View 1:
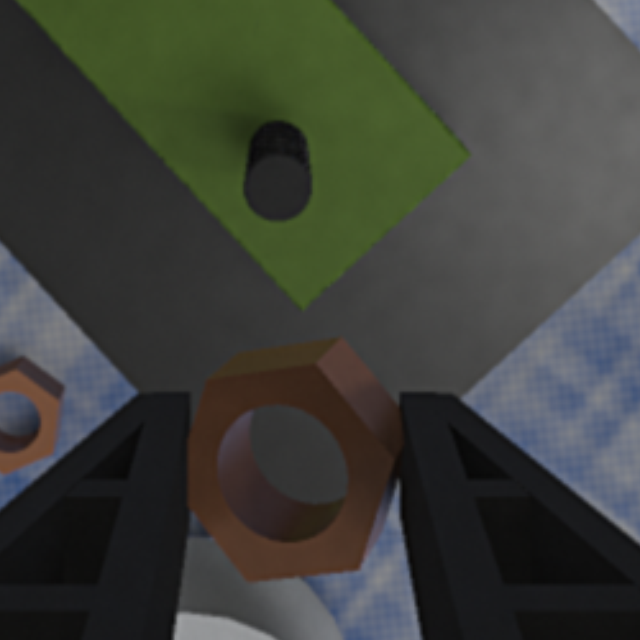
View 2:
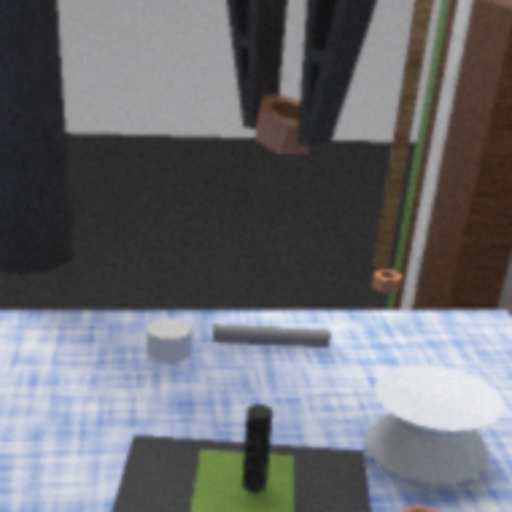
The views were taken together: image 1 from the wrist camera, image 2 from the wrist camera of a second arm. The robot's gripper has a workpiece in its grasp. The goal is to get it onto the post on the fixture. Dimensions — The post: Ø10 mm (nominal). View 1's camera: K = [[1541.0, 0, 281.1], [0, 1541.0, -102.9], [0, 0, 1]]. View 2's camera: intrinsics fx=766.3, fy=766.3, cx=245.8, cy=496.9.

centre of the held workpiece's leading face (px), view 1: [310, 439]
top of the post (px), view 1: [278, 188]
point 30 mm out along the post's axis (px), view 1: [277, 234]
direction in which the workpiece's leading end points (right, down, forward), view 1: [0.28, 0.02, 0.96]
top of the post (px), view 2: [259, 410]
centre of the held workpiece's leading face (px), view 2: [281, 139]
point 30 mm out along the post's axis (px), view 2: [265, 333]
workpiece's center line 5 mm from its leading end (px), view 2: [286, 122]
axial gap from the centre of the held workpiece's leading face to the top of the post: 89.3 mm
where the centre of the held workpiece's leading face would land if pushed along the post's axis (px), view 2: [262, 403]
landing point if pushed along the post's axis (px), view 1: [298, 217]
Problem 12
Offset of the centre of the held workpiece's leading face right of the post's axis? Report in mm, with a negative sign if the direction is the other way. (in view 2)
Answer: 0.6
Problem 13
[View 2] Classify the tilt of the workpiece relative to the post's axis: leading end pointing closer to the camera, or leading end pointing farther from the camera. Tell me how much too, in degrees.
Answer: 12.0 deg farther
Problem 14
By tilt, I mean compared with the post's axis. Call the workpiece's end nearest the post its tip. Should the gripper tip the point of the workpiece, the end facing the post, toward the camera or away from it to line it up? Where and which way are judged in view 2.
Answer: Toward the camera
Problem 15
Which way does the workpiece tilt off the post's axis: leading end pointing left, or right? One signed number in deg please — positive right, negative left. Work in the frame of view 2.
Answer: -11.4
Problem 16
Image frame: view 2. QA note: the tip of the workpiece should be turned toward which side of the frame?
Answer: Right
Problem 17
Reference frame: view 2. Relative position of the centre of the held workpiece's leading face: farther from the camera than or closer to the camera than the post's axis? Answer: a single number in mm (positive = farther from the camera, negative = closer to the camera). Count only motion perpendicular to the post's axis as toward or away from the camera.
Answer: 5.0
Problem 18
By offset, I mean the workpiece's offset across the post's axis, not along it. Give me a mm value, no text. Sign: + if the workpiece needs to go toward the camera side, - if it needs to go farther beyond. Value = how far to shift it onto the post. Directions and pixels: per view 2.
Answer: 5.0
